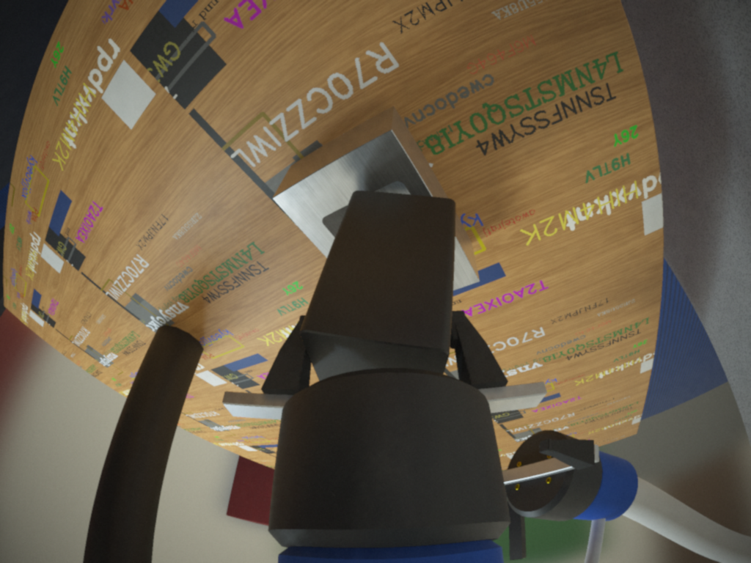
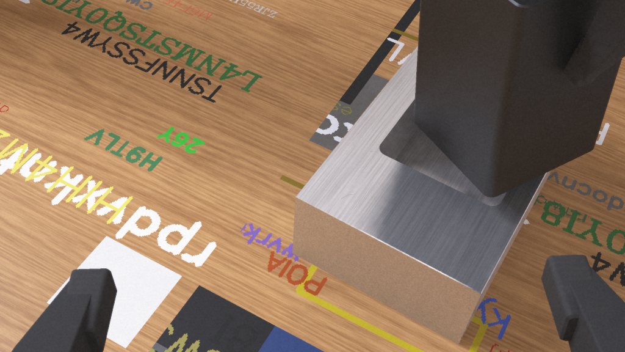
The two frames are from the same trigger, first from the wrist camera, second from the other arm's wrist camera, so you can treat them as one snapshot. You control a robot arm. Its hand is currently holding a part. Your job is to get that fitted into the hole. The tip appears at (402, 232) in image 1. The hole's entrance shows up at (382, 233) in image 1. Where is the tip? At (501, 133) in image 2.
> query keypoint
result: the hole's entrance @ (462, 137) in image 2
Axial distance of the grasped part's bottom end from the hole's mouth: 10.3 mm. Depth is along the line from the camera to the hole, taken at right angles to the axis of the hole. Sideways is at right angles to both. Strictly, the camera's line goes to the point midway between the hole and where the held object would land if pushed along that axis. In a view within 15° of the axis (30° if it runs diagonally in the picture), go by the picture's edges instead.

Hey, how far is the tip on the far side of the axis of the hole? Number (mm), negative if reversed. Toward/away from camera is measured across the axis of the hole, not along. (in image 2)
-0.8
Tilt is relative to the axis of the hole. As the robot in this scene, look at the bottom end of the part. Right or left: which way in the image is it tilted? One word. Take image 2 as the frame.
right
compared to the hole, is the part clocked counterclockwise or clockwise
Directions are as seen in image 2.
clockwise
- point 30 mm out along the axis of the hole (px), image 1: (379, 267)
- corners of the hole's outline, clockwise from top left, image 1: (319, 219), (400, 178), (443, 248), (368, 277)
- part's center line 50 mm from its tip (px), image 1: (389, 302)
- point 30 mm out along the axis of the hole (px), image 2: (477, 88)
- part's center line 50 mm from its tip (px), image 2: (518, 36)
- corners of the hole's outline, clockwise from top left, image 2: (432, 75), (545, 125), (496, 209), (375, 150)
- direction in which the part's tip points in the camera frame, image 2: [0.06, 0.67, 0.74]
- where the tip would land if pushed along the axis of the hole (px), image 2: (495, 149)
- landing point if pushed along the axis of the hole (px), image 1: (402, 222)
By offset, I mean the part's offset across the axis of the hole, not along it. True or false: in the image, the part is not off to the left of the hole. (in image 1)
True
